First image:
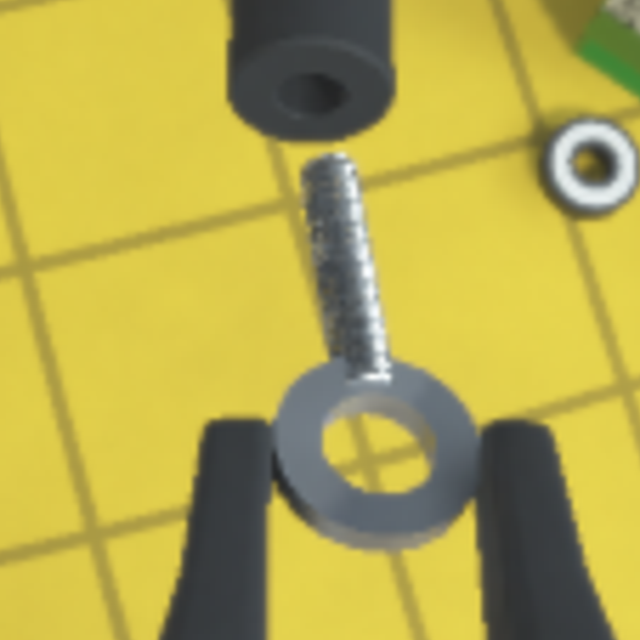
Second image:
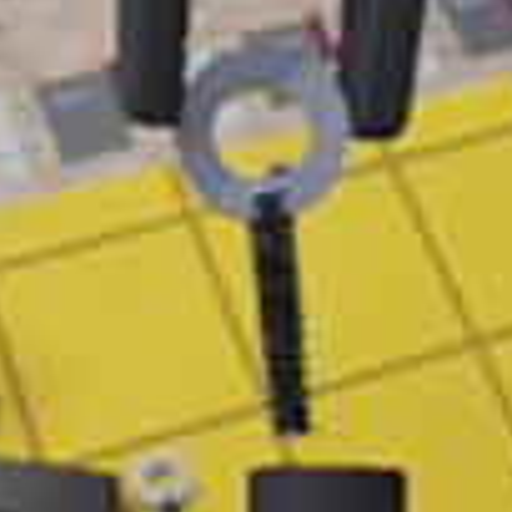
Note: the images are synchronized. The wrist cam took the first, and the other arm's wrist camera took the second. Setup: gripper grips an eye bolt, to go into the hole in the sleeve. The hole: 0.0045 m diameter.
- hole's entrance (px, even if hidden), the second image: (326, 468)
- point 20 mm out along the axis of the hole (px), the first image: (309, 354)
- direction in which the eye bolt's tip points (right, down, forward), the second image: [0.10, 0.98, -0.19]
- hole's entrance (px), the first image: (311, 97)
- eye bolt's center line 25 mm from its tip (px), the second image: (257, 97)
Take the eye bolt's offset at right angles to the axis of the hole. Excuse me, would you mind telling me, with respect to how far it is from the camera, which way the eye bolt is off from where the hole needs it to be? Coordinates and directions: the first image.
Too far from the camera
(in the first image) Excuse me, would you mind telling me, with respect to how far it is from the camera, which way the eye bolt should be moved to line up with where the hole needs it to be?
Nearer the camera
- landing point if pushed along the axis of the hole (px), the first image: (327, 142)
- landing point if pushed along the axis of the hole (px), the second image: (293, 471)
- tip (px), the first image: (328, 170)
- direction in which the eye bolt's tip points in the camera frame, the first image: [-0.09, -0.66, 0.74]
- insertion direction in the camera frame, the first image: [0.03, -0.69, 0.73]
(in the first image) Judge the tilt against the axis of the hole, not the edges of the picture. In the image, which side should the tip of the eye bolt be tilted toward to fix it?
Right
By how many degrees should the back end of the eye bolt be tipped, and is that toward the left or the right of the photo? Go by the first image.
7°, toward the left.
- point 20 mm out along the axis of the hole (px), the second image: (329, 184)
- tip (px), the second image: (293, 438)
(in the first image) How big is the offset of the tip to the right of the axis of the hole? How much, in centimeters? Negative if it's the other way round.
0.11
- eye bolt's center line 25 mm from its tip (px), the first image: (381, 491)
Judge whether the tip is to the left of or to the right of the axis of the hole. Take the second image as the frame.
left
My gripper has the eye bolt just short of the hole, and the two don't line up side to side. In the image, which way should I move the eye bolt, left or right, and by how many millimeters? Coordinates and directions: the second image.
Right, 2.4 mm
